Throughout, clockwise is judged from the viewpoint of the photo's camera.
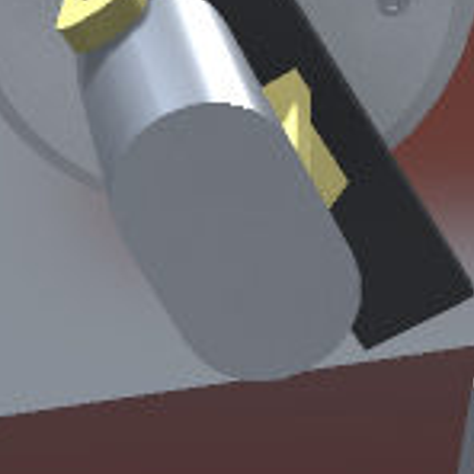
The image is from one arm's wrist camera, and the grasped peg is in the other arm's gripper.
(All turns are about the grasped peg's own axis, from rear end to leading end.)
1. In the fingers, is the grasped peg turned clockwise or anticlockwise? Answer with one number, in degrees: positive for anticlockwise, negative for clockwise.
-4
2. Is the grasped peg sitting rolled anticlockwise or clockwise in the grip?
clockwise
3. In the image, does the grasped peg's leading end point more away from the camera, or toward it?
toward
